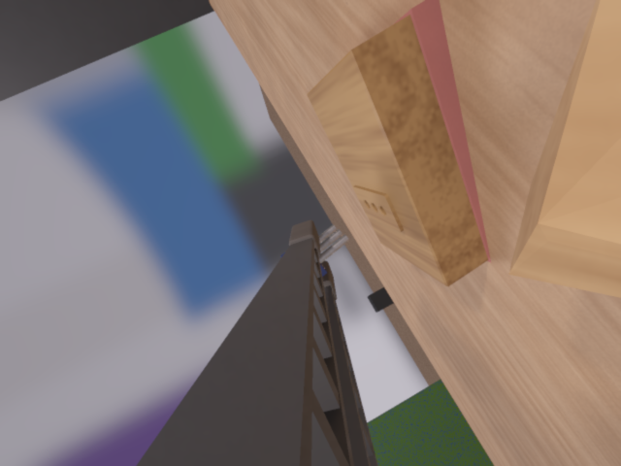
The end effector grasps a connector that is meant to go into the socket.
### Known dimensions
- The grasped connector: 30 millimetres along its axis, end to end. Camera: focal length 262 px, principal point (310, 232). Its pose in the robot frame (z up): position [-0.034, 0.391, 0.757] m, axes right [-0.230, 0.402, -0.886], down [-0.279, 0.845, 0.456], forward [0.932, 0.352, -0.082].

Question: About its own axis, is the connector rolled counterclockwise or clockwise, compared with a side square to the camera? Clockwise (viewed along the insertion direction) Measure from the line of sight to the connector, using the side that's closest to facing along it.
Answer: clockwise
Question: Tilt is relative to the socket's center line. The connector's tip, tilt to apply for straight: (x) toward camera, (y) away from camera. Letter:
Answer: y
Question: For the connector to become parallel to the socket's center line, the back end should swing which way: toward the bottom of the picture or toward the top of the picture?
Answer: up
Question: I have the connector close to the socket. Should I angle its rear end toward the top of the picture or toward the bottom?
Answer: Top
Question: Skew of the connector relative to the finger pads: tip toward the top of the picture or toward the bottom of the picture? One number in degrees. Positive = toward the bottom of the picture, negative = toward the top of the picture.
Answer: -18
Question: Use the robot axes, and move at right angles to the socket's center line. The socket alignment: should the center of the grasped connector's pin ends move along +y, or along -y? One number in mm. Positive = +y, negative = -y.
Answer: 0.3
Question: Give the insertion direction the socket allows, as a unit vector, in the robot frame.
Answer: [0.00, -0.10, -1.00]
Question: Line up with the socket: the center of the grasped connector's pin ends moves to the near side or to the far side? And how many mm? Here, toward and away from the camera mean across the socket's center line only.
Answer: far side, 3.4 mm
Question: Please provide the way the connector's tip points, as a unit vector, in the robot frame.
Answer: [-0.01, -0.22, -0.97]
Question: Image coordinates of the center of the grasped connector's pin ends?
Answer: (340, 231)
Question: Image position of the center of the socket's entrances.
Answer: (374, 207)
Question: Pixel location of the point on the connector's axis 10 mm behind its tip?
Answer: (323, 245)
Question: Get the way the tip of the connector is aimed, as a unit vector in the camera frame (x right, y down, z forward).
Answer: [0.78, -0.63, 0.00]
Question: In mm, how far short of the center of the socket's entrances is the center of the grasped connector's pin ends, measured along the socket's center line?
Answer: 20.0 mm
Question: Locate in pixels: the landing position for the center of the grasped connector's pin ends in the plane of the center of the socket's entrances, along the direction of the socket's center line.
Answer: (377, 208)
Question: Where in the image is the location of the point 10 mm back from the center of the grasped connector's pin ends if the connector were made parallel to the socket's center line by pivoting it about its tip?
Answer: (322, 243)
